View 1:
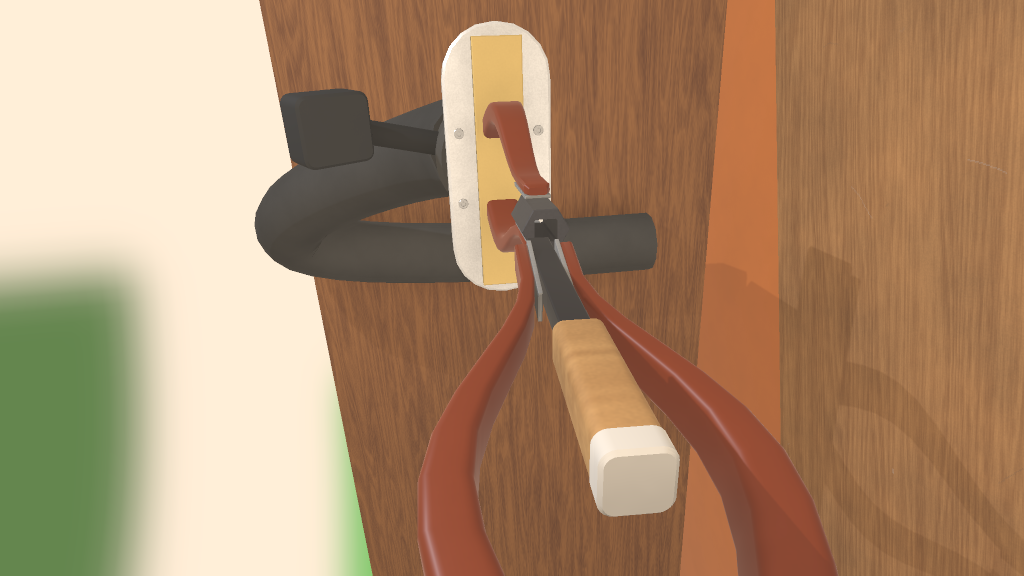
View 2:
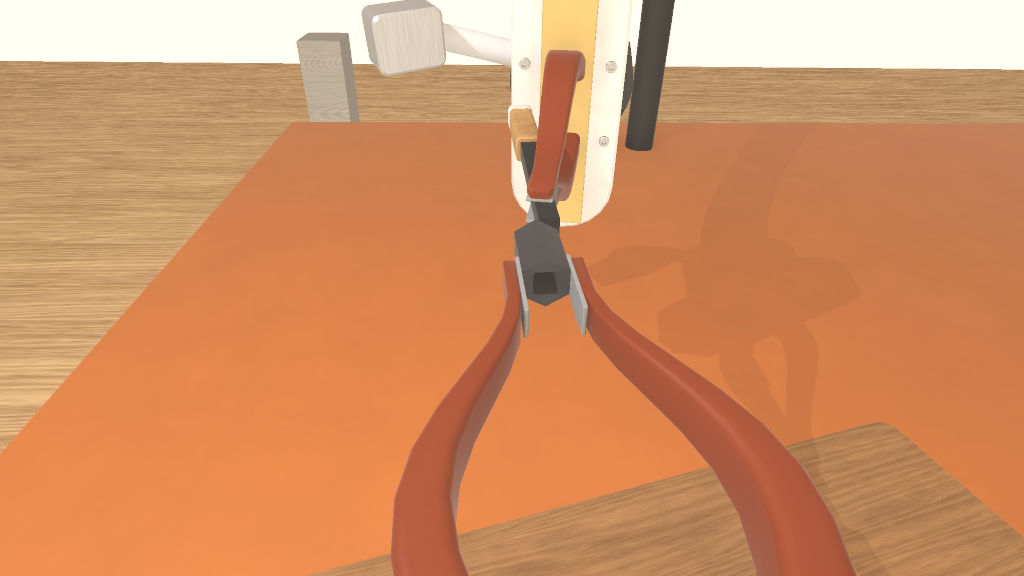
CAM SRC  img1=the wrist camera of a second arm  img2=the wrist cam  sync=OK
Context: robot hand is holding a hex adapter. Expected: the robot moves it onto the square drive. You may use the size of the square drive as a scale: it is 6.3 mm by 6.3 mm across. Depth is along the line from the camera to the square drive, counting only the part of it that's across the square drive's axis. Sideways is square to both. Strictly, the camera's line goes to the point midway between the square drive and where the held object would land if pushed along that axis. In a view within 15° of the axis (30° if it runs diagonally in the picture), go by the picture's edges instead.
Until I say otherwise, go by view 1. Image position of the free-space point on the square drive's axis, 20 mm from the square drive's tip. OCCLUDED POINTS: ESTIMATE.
(530, 230)
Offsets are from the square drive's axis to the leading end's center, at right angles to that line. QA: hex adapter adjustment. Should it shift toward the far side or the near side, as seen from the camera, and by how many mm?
Far side, 2.8 mm
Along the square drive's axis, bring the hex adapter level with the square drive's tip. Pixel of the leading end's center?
(547, 233)
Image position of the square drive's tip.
(537, 248)
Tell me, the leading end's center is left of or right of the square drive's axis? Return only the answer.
right
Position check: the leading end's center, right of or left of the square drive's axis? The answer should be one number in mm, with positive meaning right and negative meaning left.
4.3
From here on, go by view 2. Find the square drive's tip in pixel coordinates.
(549, 227)
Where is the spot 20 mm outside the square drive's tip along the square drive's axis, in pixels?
(558, 264)
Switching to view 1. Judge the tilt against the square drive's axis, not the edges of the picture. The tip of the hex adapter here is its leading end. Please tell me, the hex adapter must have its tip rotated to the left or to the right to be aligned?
To the left.
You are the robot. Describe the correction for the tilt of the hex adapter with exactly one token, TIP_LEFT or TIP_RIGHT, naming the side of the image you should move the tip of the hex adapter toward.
TIP_LEFT
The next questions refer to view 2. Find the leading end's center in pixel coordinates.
(535, 241)
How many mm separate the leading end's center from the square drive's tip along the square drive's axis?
3.0 mm
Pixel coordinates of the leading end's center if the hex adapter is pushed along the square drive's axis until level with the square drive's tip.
(534, 236)
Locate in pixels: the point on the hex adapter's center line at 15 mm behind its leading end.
(542, 267)
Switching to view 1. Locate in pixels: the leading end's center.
(546, 230)
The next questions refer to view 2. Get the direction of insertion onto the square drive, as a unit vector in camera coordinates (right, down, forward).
[-0.08, -0.58, 0.81]
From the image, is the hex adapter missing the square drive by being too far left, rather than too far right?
Yes
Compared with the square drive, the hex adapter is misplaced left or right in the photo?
Left
